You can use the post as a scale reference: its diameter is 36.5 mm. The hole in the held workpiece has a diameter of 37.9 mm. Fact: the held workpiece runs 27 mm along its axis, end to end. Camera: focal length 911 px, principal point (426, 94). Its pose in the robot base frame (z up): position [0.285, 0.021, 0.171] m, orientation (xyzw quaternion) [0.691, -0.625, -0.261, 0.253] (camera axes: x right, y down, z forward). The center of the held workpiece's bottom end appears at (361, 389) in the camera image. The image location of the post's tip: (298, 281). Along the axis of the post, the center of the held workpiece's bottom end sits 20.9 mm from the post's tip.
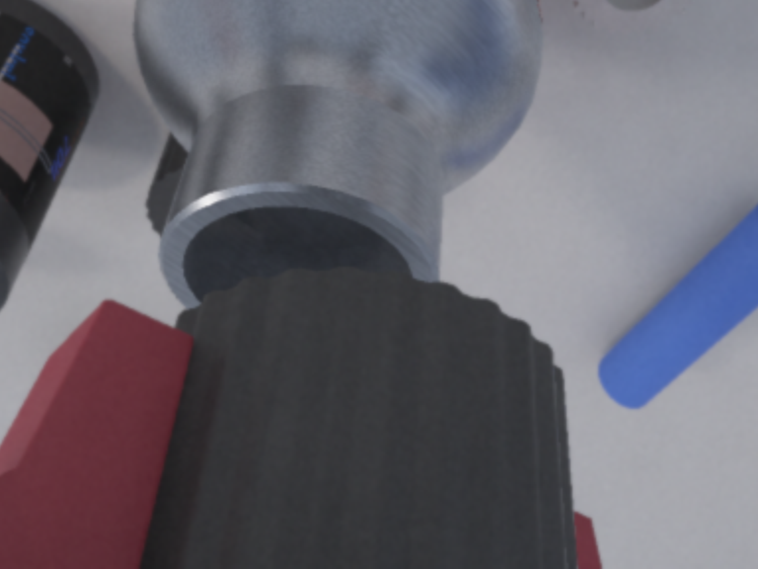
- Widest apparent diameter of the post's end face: 272 px
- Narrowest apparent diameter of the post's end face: 160 px
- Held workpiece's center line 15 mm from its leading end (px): (345, 539)
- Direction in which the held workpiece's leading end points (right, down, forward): [0.04, -0.68, 0.74]
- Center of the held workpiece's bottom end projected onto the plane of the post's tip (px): (378, 231)
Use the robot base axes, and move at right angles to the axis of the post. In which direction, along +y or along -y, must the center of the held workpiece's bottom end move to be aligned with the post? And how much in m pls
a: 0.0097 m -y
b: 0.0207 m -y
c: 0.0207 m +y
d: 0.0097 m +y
d
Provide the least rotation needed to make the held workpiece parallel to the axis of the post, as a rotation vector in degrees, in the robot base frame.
[0, 0, 0]
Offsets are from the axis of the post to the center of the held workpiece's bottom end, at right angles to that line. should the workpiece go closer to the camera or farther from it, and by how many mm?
farther from the camera, 12.3 mm
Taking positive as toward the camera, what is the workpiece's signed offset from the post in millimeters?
+12.3 mm
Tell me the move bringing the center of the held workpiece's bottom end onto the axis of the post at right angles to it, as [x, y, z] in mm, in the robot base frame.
[-11.7, 9.7, 0.0]
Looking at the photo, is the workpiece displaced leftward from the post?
No
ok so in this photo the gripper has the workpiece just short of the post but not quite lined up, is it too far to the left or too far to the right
too far to the right
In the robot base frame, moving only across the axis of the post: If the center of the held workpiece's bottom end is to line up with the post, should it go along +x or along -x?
-x
